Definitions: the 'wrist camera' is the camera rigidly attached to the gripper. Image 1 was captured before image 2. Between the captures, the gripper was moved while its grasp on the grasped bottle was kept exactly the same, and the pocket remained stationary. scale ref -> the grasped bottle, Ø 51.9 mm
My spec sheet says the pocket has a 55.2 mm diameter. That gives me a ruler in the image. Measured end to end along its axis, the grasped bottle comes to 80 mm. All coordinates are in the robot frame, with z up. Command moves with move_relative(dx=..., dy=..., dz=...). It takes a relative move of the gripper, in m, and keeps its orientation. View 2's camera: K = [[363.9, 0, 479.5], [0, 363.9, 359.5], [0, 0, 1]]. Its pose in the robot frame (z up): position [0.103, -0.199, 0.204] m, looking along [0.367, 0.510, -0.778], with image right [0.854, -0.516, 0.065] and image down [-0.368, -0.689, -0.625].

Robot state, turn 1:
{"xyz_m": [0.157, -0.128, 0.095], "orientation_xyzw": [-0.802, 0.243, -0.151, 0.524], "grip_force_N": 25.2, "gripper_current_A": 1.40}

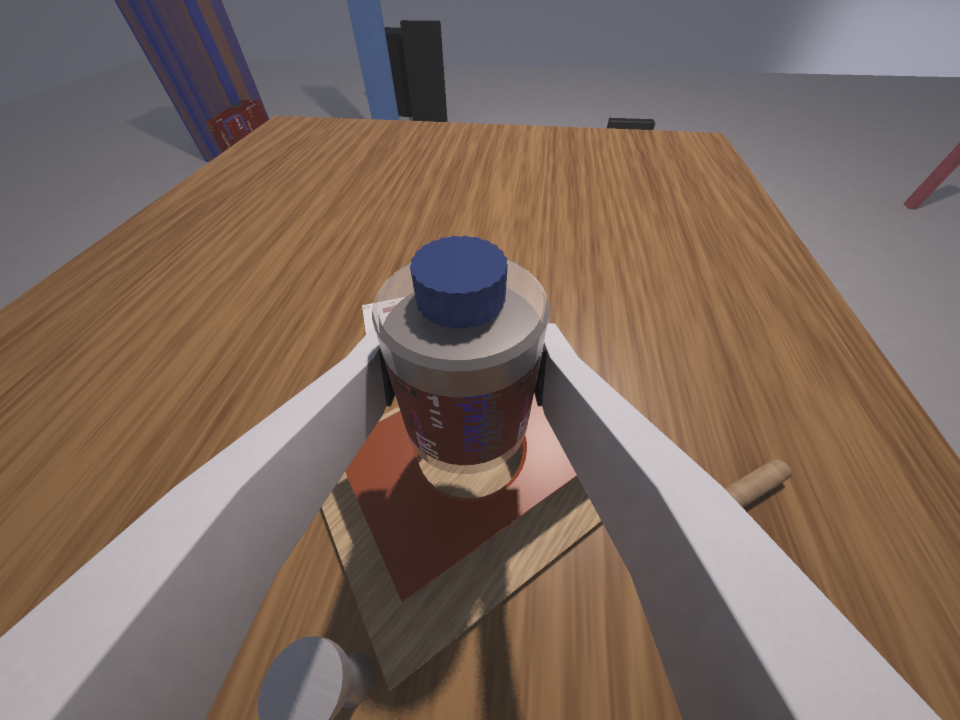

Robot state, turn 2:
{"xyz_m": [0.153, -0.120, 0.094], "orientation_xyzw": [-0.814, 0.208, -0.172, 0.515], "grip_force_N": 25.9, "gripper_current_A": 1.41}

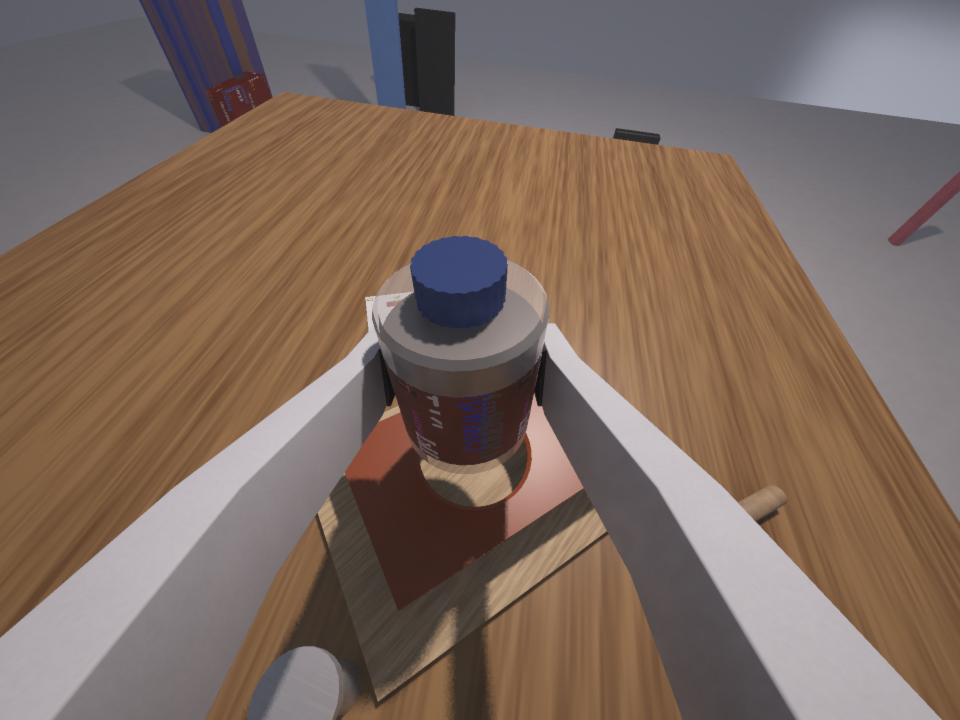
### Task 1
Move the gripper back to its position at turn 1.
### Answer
move_relative(dx=0.004, dy=-0.008, dz=0.001)

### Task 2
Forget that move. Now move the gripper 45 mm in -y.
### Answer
move_relative(dx=0.000, dy=-0.045, dz=0.000)
